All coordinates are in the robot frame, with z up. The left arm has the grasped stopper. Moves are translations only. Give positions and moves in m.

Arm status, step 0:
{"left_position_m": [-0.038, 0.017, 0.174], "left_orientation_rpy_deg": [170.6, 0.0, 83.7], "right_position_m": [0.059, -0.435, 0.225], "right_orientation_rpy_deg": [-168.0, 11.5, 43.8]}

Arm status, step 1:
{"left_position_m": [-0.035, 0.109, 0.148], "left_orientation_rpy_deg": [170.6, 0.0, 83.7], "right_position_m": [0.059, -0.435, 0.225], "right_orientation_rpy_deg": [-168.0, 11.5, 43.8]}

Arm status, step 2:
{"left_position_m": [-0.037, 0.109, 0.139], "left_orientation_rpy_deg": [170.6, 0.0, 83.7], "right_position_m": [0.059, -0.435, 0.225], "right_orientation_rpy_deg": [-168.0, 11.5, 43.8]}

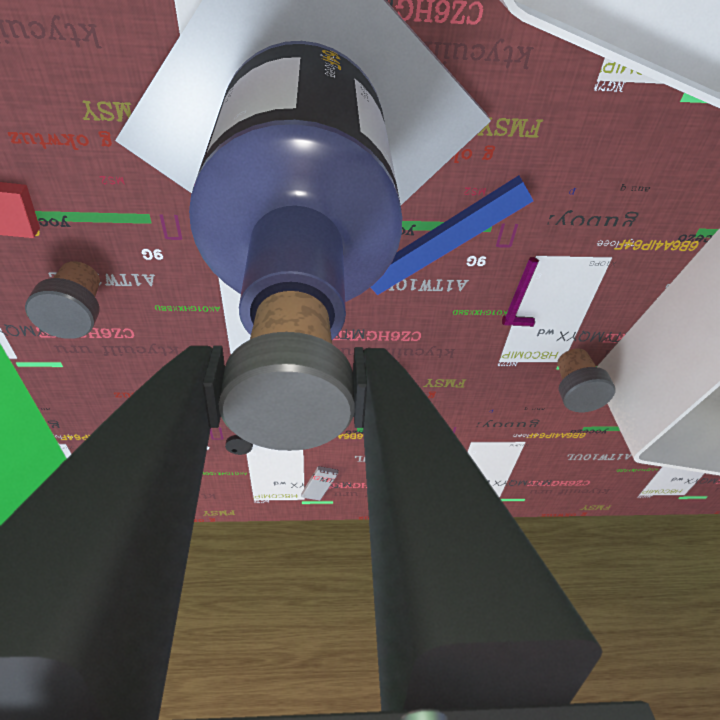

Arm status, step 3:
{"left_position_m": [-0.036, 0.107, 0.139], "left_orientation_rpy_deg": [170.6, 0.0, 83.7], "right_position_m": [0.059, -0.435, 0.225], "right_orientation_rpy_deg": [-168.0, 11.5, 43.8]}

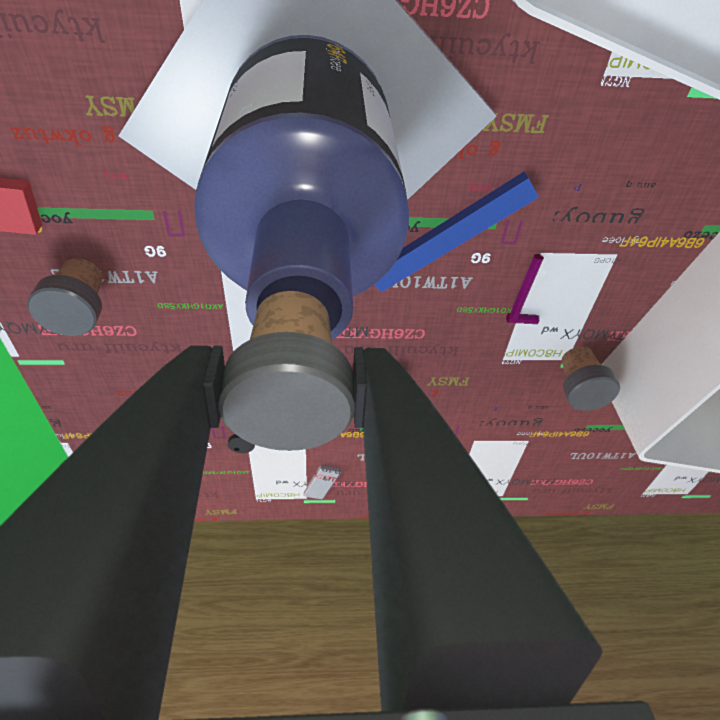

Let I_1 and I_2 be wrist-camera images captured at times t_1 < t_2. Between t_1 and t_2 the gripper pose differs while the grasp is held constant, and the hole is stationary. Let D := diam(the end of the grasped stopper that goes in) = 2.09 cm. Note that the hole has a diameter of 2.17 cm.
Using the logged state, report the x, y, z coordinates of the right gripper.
[0.059, -0.435, 0.225]
